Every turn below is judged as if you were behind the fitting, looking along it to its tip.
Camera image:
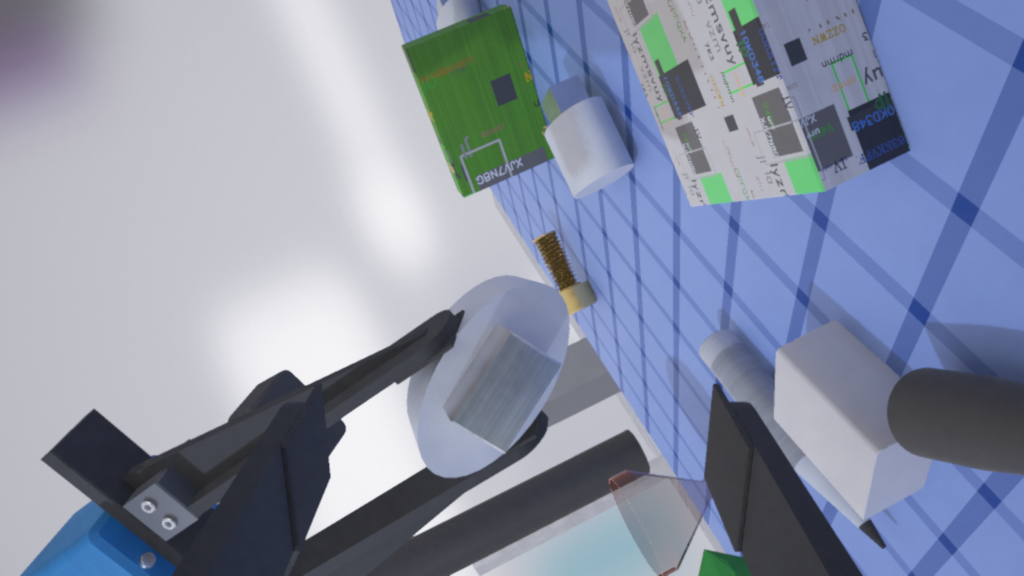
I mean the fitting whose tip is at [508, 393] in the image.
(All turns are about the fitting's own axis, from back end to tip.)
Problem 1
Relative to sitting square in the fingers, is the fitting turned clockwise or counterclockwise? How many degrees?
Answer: clockwise, 14°
